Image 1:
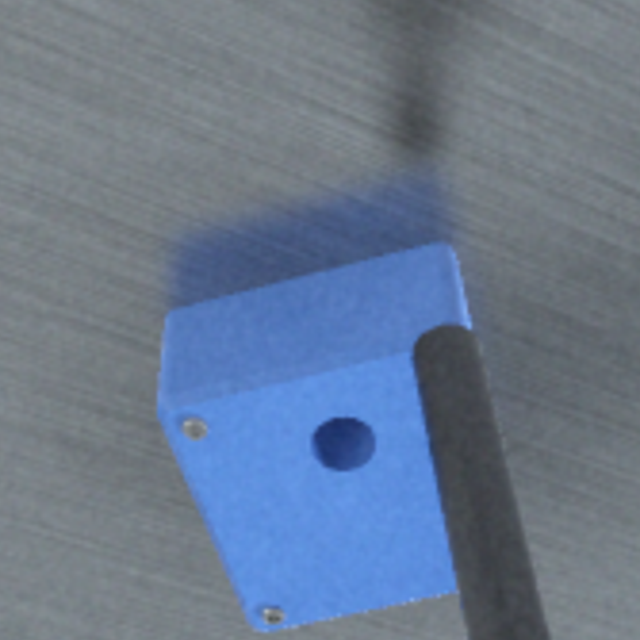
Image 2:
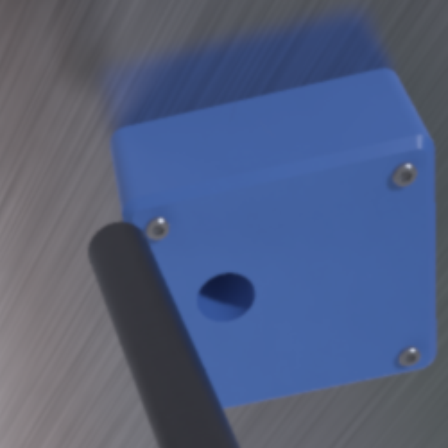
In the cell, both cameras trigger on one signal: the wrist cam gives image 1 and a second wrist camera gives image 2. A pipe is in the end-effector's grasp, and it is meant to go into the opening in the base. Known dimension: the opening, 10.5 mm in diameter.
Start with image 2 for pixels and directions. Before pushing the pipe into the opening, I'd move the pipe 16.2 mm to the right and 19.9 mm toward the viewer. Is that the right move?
No. That move goes the wrong way. Swing the pipe's rear end 7° to the left and 2° away from the viewer, pivoting on its tip. Move the pipe 16.2 mm to the right and 19.9 mm away from the viewer. Then push it straight in.
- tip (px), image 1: (445, 352)
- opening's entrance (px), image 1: (343, 444)
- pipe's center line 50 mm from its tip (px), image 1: (504, 617)
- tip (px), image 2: (117, 249)
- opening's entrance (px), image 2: (226, 297)
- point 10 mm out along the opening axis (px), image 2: (234, 331)
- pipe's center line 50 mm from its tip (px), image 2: (190, 427)
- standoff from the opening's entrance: 7.5 mm
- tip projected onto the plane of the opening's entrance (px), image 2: (113, 225)
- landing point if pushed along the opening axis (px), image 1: (441, 324)
